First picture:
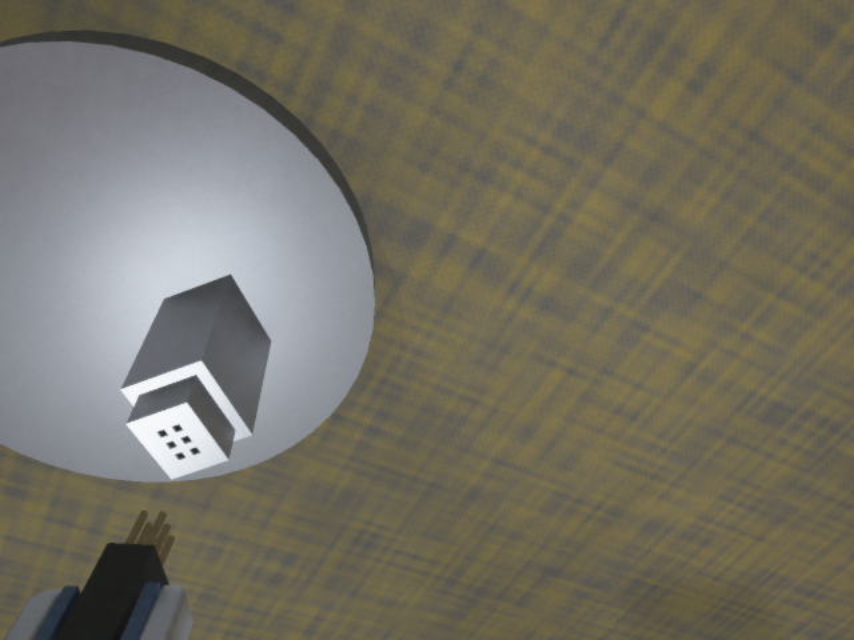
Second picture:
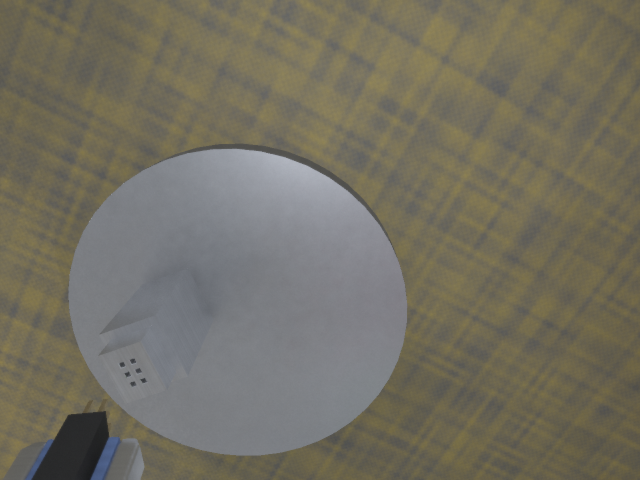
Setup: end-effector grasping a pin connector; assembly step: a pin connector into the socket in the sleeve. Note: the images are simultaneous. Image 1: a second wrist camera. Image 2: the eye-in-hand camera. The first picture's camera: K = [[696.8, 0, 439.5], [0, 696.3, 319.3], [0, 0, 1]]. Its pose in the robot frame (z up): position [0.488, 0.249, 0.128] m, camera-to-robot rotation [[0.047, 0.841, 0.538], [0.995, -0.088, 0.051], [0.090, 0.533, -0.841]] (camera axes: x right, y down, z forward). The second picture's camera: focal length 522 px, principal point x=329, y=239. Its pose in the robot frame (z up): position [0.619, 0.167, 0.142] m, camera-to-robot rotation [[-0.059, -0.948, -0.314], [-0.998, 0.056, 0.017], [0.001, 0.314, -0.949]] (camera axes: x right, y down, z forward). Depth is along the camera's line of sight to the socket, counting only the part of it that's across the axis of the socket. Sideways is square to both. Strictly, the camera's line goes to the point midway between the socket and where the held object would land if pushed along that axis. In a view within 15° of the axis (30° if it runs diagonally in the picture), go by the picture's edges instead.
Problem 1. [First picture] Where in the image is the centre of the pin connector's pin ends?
x=158, y=525
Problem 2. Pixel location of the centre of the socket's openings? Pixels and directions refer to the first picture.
x=178, y=442
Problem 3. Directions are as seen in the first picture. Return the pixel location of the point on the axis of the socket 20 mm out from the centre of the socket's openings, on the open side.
x=144, y=547
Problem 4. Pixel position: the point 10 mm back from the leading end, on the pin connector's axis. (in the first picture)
x=127, y=590
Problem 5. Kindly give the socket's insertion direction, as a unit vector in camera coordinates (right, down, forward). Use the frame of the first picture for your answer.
[-0.09, -0.53, 0.84]
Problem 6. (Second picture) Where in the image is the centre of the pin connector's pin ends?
x=100, y=413
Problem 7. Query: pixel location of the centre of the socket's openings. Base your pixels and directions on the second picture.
x=132, y=373
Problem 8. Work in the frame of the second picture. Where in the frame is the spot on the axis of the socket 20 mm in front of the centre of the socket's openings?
x=92, y=435
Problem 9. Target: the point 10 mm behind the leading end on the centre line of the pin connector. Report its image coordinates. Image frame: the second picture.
x=84, y=448
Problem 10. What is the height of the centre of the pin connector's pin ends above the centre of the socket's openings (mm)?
15
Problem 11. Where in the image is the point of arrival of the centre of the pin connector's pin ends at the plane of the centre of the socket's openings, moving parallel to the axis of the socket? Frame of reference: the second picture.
x=130, y=368
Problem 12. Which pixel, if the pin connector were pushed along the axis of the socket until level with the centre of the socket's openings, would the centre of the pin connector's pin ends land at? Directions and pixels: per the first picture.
x=183, y=448
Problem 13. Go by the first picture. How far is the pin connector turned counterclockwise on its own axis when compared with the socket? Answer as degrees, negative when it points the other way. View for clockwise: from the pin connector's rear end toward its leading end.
-19.7
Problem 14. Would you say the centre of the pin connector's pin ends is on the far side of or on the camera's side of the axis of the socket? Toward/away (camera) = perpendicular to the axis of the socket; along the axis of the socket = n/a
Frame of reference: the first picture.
far side
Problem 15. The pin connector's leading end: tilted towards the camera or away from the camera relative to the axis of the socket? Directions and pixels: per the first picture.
towards
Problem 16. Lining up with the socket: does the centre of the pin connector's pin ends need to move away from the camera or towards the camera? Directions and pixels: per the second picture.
away
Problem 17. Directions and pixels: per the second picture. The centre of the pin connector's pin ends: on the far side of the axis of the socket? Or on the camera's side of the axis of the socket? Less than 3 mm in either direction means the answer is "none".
none
